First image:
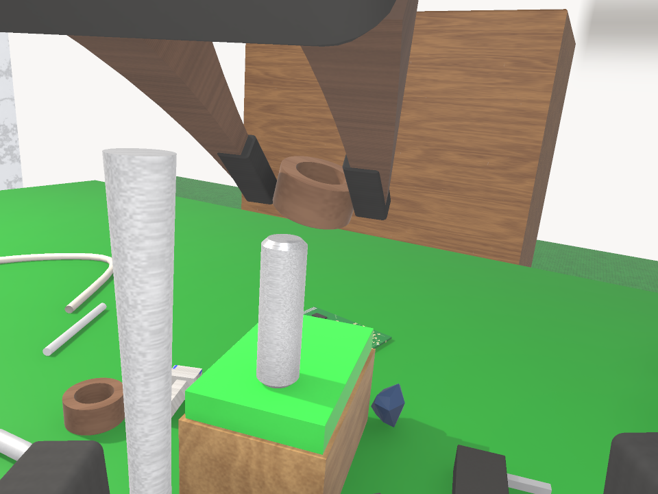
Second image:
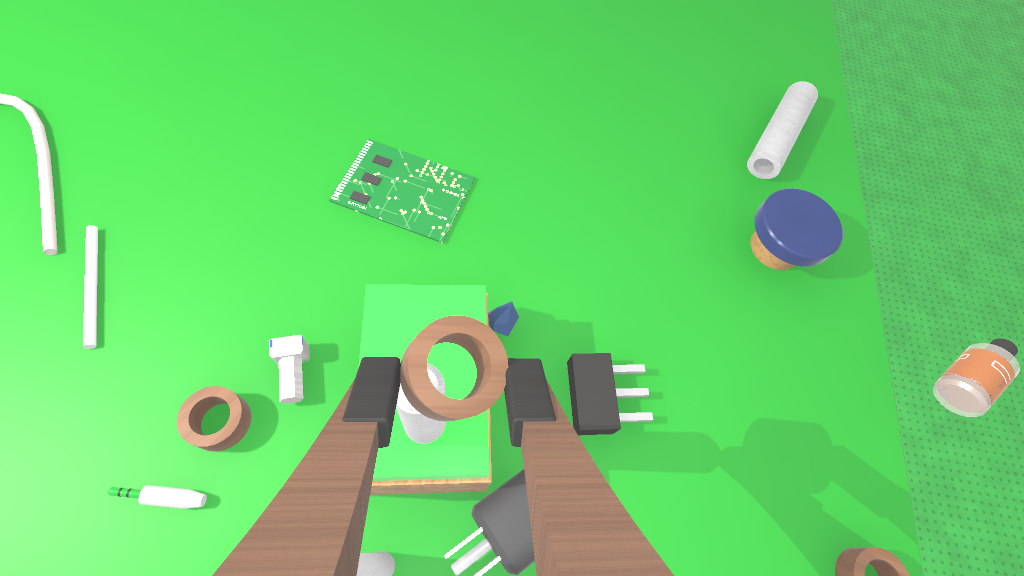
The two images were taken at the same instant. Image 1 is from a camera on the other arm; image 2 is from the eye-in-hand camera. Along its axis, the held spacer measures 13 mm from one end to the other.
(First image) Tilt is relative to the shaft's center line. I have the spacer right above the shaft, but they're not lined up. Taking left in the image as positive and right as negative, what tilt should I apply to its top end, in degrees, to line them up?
10.3°
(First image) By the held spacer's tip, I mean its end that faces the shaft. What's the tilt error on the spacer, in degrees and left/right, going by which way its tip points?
10.3° left
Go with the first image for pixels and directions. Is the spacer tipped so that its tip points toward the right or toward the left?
Its tip points toward the left.
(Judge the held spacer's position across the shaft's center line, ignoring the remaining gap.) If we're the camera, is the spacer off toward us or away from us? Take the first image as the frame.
toward us
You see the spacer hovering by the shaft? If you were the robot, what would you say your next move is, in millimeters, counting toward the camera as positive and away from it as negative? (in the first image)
-2.2 mm
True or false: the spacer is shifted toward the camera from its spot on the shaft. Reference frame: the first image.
True
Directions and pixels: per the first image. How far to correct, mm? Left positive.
8.3 mm
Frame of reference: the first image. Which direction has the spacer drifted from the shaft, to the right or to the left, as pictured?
It has drifted to the right.
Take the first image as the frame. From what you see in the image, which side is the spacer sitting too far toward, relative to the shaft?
The right
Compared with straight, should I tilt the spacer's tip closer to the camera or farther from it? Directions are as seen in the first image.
Closer to the camera.
